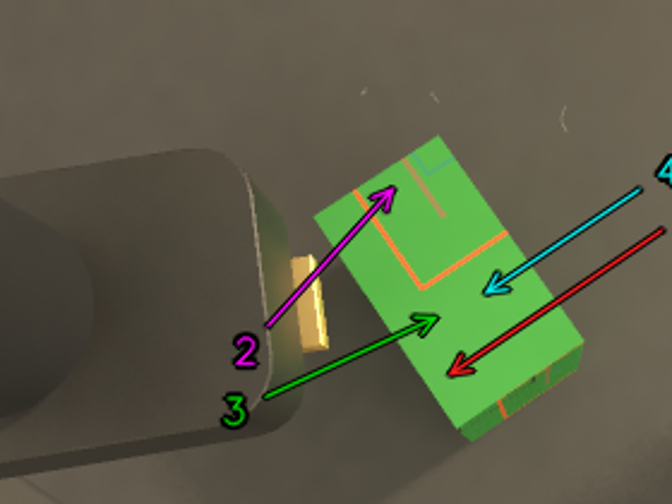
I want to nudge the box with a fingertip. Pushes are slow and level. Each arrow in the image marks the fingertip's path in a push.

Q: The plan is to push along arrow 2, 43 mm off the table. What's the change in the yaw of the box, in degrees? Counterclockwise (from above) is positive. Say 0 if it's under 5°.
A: -41
